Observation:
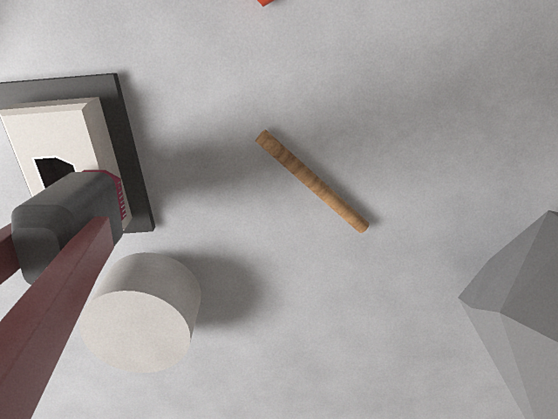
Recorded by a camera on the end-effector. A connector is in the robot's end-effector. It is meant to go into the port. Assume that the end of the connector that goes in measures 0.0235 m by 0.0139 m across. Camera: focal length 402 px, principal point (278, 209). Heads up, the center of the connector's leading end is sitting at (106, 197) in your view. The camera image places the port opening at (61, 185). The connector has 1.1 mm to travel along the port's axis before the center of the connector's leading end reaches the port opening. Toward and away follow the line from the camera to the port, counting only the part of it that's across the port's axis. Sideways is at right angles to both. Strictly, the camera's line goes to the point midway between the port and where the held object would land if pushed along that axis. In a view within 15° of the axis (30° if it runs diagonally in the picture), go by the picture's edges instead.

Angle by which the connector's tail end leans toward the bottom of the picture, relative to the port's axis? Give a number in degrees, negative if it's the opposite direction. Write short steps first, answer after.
Tip at (106, 197)
50 mm back along its center line: (40, 257)
If it were straight, that would be at (44, 268)
The difference has a component of 10.9 px toward the top of the picture
At about 3.57 px/mm, that's 10.9 / 3.57 = 3.1 mm
Its tail end leans asin(3.1 / 50) = 4° that way, so its tip points toward the bottom of the picture
Answer: -4

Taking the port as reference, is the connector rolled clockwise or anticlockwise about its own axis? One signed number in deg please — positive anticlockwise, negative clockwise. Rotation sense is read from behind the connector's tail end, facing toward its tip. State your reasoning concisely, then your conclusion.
Across its tip, its midline runs from (101, 169) to (111, 223)
Matched to the port, that would run from (99, 169) to (113, 222)
So it's rolled about 4° clockwise
Answer: -4

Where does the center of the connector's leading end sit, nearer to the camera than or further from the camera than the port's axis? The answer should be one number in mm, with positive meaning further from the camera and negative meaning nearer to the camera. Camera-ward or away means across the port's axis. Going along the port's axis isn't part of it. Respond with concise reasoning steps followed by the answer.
Tip at (106, 197), port at (61, 185)
Gap along the axis ≈ 1.1 mm
Pushed straight in, it lands at (107, 195)
Its miss has a component of 21.5 px nearer to the camera
Scale that way ≈ 2.09 px/mm
Offset = 21.5 / 2.09 = 10.3 mm
Answer: -10.3

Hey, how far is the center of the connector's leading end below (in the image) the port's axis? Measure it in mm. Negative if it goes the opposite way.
15.2

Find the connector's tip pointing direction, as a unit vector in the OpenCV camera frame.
[0.00, -0.39, 0.92]

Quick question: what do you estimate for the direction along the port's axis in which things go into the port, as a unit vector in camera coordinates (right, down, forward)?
[-0.01, -0.46, 0.89]
